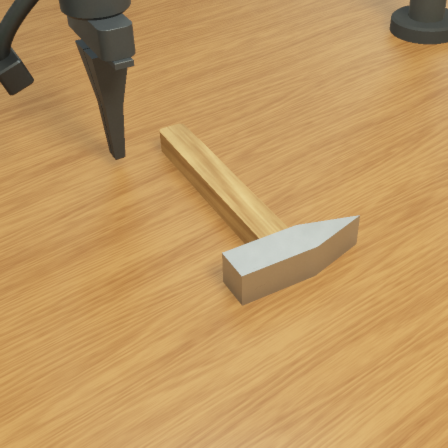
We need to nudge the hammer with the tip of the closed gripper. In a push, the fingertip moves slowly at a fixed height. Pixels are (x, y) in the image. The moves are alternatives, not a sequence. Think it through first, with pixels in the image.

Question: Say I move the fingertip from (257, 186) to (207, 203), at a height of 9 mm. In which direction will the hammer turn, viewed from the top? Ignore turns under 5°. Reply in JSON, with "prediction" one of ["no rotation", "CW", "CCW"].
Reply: Center of mass: (277, 249)
Looking along the push, its line passes 90 mm right of the center of mass.
Pushing on the right turns it counterclockwise.
Answer: {"prediction": "CCW"}

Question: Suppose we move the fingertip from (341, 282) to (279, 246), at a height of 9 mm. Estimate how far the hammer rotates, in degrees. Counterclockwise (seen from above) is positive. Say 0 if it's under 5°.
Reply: Center of mass: (277, 249)
Looking along the push, its line passes 10 mm right of the center of mass.
Pushing on the right turns it counterclockwise.
Answer: 19

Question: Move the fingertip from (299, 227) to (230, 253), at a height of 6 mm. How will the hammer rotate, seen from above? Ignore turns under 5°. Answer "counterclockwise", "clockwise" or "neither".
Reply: Center of mass: (277, 249)
Looking along the push, its line passes 24 mm right of the center of mass.
Pushing on the right turns it counterclockwise.
Answer: counterclockwise
